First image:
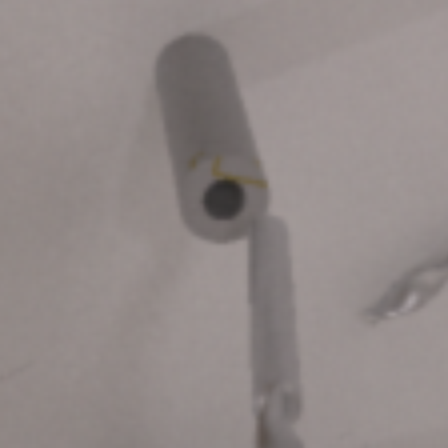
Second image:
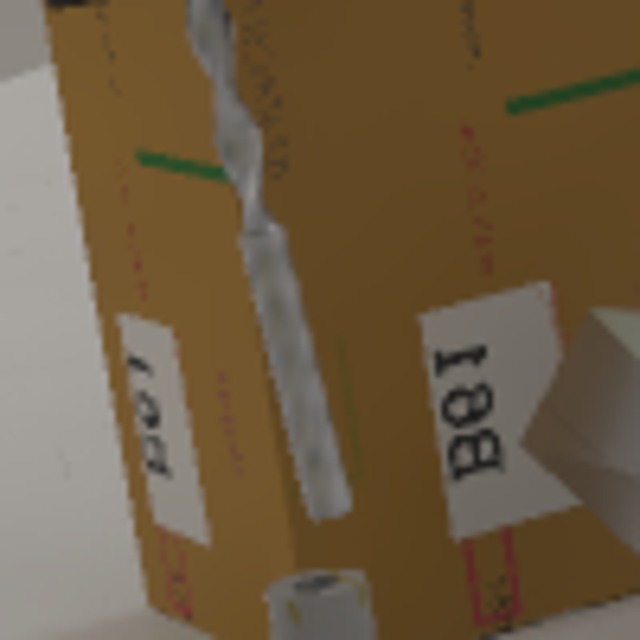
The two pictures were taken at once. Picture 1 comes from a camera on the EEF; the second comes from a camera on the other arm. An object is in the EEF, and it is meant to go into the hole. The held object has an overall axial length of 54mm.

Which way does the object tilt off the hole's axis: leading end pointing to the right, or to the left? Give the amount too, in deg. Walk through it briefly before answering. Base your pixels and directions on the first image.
Leading end at [267, 232]
20 mm back along its center line: [275, 371]
If it were straight, that would be at [307, 369]
The difference has a component of 31.1 px to the left
At about 13.09 px/mm, that's 31.1 / 13.09 = 2.4 mm
Its back end leans asin(2.4 / 20) = 7° that way, so its leading end points to the right
Answer: 7° right
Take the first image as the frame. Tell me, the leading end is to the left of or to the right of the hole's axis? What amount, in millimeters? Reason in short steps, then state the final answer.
Leading end at [267, 232], hole at [224, 199]
Gap along the axis ≈ 6.3 mm
Pushed straight in, it lands at [257, 196]
Its miss has a component of 32.9 px to the right
Scale that way ≈ 10.87 px/mm
Offset = 32.9 / 10.87 = 3.0 mm
Answer: 3.0 mm right
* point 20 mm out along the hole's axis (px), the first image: [255, 326]
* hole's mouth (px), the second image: [315, 584]
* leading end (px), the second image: [331, 514]
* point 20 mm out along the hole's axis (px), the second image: [278, 353]
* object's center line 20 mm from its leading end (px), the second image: [272, 280]
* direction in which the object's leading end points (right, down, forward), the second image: [0.25, 0.95, 0.20]
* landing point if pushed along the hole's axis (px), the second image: [342, 587]
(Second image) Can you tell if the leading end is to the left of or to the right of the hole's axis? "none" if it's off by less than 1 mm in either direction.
right
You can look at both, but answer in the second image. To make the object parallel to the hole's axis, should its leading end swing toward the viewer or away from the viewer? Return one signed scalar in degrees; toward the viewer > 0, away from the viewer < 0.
-5
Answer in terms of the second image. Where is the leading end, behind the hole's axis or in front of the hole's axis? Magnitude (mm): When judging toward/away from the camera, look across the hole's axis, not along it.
2.2 mm in front
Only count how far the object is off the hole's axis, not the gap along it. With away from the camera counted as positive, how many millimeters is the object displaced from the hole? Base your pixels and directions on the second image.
-2.2 mm
